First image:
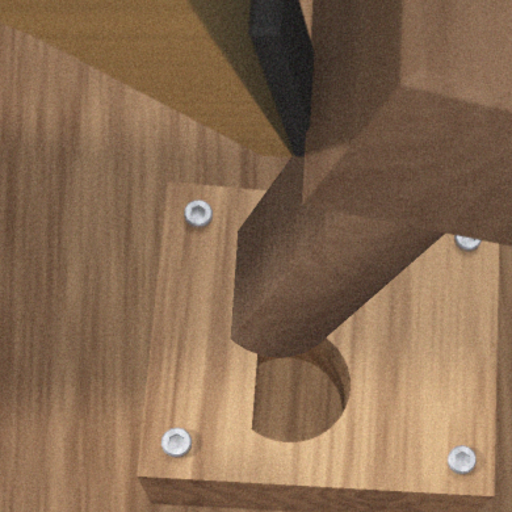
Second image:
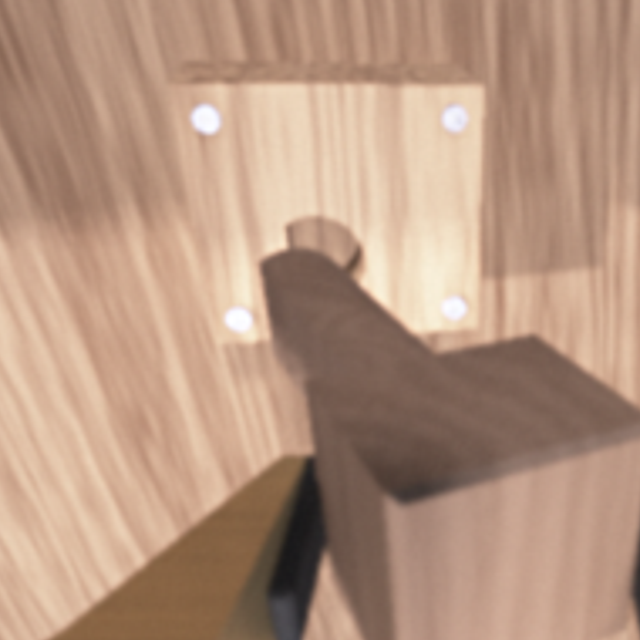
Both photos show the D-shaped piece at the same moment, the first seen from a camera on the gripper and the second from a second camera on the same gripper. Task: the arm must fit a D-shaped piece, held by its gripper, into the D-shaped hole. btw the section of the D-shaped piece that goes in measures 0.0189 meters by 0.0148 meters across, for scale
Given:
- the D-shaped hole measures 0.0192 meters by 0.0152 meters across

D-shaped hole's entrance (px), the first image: [290, 383]
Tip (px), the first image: [272, 291]
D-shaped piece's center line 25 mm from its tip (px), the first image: [335, 222]
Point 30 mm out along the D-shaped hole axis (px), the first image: [297, 328]
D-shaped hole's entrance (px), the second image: [317, 263]
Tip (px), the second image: [297, 303]
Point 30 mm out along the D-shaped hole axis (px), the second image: [322, 323]
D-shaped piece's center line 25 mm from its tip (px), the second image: [346, 360]
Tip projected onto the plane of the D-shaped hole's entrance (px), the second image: [296, 241]
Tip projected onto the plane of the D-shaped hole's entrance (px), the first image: [269, 354]
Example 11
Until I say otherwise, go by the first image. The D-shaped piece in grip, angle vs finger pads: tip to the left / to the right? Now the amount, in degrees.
27 deg left
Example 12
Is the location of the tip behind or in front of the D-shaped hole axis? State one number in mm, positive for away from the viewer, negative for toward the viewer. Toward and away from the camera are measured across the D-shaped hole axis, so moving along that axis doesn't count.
4.4
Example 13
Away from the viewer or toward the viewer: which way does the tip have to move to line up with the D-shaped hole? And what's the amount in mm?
4.4 mm toward
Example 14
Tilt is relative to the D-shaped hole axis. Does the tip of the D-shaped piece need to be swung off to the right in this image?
Yes.
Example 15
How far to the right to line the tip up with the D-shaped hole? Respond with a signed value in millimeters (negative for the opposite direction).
3.7
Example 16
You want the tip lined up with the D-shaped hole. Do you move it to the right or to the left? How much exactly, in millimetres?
3.7 mm right
